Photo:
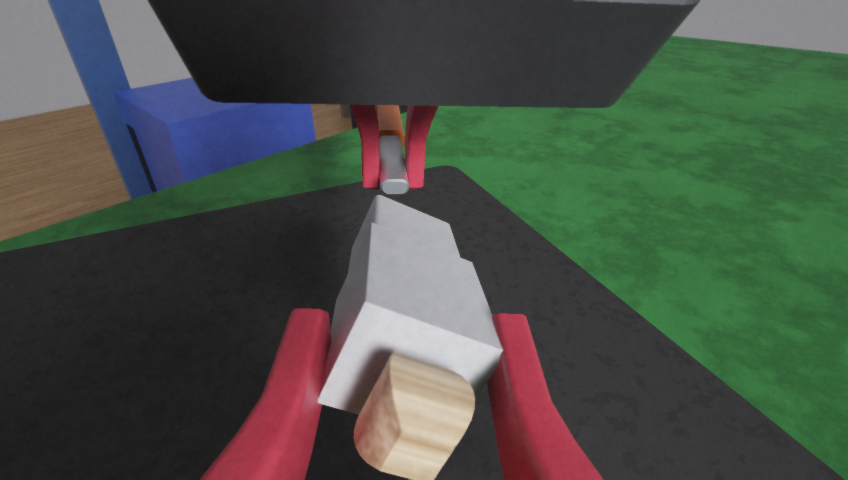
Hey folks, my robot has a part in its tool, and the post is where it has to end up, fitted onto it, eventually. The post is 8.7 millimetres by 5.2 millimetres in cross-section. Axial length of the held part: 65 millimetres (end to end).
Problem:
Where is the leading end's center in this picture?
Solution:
(400, 237)

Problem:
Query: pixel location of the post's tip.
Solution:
(394, 187)

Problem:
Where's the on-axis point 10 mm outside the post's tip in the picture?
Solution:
(396, 203)

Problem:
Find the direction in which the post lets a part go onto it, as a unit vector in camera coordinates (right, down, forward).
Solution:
[-0.11, -0.53, 0.84]

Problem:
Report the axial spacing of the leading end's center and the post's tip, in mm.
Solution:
28 mm

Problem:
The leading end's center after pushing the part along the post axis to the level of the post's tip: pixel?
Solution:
(394, 187)

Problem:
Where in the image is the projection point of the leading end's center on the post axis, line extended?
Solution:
(400, 237)

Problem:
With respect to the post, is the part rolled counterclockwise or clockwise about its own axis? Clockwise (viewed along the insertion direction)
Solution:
clockwise

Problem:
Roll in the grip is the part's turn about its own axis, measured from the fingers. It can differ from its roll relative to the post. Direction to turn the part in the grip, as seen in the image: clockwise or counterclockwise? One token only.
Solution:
counterclockwise

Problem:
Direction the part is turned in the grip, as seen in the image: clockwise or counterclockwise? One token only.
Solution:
clockwise

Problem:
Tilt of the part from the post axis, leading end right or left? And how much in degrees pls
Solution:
right, 1°

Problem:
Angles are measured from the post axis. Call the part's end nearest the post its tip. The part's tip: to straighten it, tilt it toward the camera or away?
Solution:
Toward, by 8°.

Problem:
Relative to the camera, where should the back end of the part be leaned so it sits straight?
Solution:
Away from the camera

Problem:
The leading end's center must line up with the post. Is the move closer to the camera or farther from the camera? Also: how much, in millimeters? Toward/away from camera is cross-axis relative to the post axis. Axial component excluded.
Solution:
0 mm

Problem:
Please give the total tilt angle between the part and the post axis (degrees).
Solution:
8°
